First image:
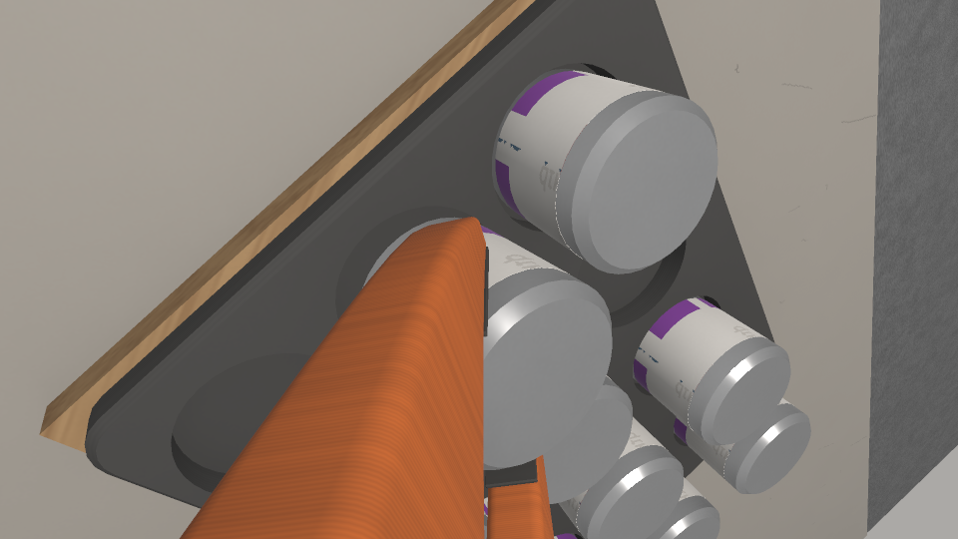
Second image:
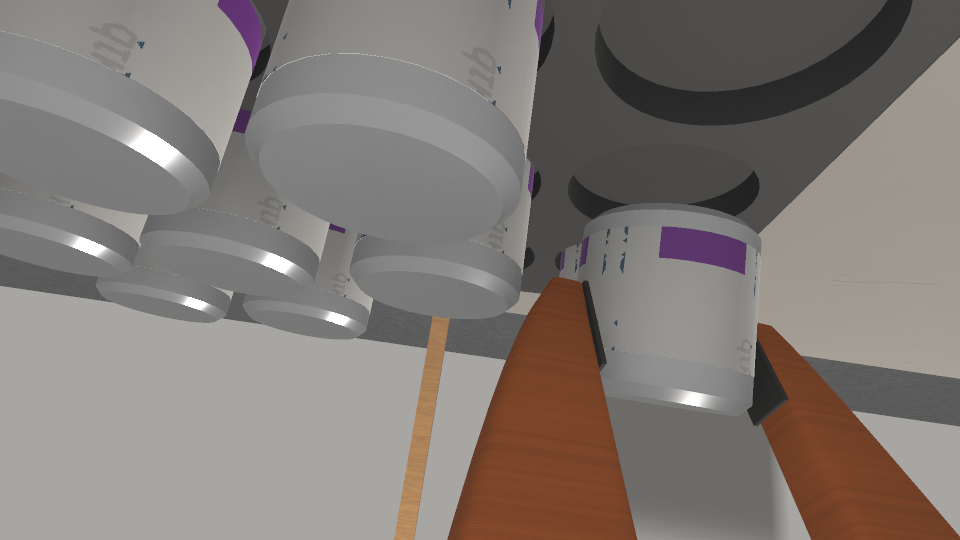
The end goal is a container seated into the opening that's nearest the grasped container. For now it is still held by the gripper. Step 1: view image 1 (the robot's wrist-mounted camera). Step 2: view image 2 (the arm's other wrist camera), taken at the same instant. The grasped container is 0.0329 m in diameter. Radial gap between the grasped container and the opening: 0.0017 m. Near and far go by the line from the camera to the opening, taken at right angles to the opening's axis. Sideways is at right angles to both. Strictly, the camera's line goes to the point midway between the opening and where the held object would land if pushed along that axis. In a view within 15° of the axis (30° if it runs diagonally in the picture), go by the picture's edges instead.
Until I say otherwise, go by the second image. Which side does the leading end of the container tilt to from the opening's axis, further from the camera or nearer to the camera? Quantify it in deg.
nearer, 6°
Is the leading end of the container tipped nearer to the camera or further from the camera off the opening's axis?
nearer
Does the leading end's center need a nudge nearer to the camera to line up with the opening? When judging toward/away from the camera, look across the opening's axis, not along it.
yes
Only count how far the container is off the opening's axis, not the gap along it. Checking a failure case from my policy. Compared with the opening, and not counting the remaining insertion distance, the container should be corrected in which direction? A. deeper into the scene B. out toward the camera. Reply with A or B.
B
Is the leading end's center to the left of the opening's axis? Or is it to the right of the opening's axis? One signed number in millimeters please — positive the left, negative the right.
-2.1
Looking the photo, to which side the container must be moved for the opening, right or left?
Left
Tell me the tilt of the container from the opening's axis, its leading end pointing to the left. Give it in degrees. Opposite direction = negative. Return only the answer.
-4
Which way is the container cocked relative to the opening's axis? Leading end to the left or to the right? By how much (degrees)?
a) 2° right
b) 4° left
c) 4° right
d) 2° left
c
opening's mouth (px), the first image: (422, 288)
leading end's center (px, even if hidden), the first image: (433, 294)
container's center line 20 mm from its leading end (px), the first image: (492, 343)
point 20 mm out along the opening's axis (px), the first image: (464, 339)
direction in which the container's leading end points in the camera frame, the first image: [-0.56, -0.37, 0.74]
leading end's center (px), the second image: (669, 230)
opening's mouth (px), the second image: (658, 194)
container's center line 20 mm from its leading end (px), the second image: (659, 329)
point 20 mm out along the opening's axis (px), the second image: (656, 288)
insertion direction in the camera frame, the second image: [0.14, -0.93, 0.35]
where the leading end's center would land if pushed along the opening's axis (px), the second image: (669, 198)
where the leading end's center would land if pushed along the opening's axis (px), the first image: (419, 278)
